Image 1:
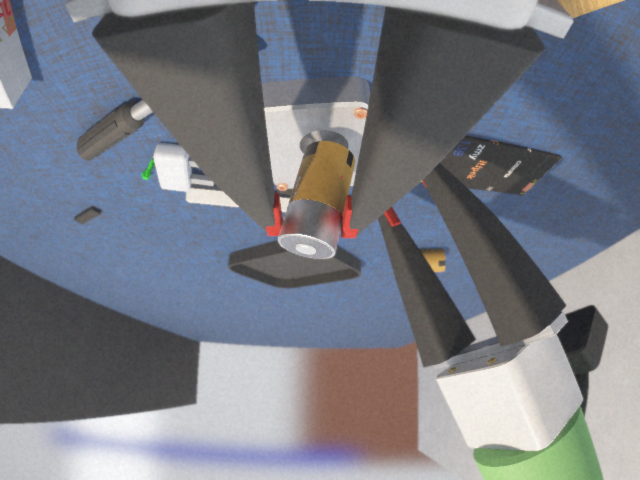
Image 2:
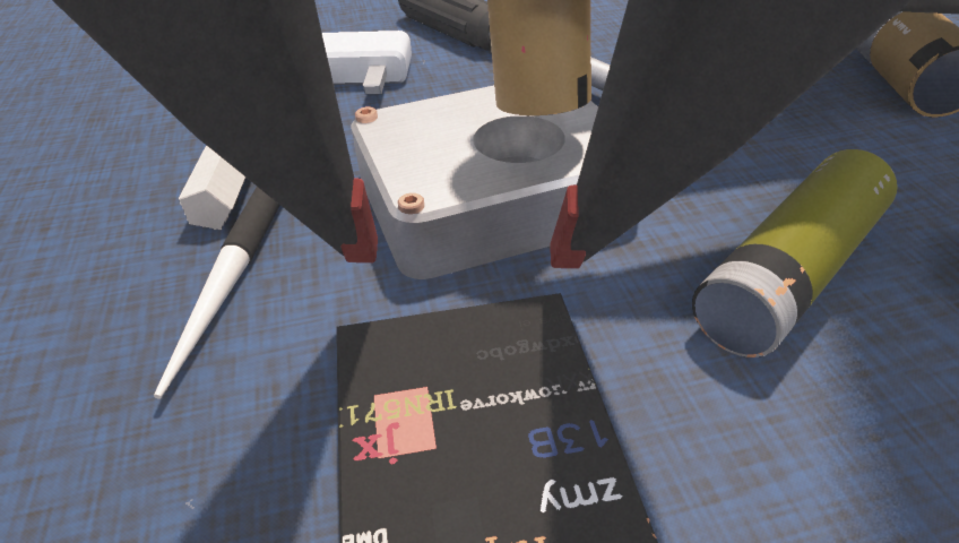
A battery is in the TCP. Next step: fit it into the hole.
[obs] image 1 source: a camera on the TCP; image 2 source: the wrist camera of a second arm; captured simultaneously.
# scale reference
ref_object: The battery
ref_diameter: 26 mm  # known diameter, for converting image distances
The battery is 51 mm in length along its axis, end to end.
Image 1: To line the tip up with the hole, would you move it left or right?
left
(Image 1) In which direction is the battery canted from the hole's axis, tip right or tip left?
right
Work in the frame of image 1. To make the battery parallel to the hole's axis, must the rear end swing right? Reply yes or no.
yes
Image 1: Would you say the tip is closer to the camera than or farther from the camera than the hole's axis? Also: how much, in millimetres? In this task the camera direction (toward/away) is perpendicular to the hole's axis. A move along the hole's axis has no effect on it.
closer, 6 mm
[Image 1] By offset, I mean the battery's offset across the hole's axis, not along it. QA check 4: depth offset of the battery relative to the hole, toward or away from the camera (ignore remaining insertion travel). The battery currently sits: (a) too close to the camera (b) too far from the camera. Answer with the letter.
a
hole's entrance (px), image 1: (324, 146)
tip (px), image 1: (329, 157)
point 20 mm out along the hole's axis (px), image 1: (323, 177)
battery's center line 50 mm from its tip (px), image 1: (306, 247)
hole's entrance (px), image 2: (518, 138)
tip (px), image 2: (543, 101)
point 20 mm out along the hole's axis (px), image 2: (519, 72)
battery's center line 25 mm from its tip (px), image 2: (538, 4)
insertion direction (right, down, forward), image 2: [0.04, 0.75, 0.66]
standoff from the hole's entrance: 12 mm
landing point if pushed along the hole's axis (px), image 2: (542, 139)
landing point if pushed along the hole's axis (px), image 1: (329, 139)
